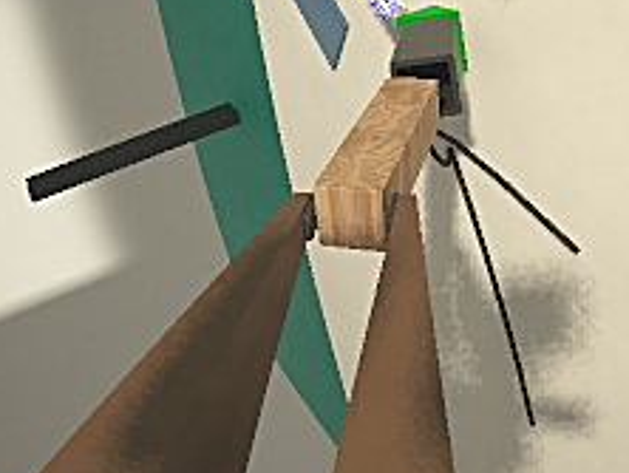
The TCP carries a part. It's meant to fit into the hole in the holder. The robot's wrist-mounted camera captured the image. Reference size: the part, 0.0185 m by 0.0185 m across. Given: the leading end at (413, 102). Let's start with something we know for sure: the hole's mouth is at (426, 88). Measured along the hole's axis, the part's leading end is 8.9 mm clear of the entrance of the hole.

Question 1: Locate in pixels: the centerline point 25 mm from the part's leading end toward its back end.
(397, 131)

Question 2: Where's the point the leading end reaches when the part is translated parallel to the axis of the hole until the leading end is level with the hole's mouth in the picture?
(415, 93)

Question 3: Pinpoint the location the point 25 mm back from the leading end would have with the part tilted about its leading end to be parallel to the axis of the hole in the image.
(408, 131)

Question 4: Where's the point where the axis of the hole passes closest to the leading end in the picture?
(424, 97)

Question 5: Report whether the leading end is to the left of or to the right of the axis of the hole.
Left

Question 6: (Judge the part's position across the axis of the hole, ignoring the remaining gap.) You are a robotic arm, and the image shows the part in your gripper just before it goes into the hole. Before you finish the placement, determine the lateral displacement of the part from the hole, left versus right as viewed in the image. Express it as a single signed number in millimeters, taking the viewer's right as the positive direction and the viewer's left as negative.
-3.8 mm

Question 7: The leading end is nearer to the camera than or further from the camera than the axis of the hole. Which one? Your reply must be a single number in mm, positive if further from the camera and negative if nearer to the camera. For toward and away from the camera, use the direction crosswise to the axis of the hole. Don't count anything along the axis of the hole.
2.4

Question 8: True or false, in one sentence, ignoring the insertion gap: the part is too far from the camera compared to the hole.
True, it is too far from the camera.

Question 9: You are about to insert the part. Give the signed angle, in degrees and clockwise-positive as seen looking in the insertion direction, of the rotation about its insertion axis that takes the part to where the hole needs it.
-8°

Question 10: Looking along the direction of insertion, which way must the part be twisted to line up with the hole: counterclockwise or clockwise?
counterclockwise

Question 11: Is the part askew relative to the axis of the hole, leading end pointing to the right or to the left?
Right

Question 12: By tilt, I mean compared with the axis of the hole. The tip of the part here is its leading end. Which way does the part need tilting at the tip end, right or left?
Left
